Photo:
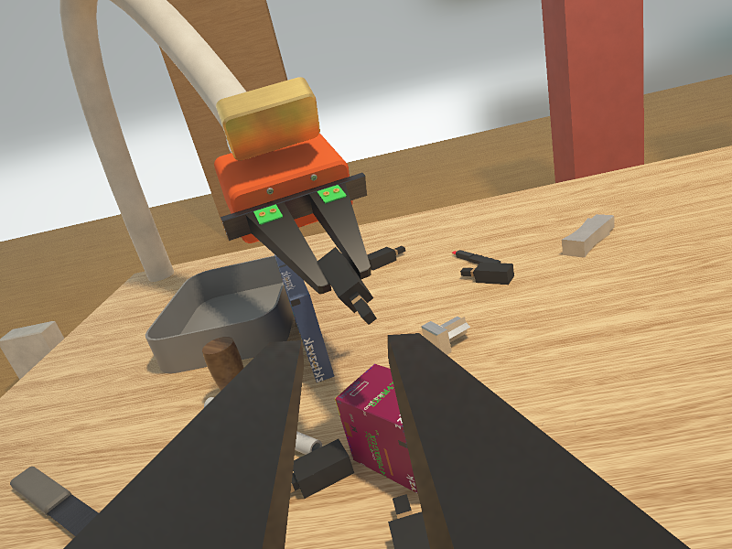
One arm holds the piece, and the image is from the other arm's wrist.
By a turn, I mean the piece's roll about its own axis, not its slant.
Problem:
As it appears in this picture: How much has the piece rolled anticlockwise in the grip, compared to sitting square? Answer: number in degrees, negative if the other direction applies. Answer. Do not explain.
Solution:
25.1
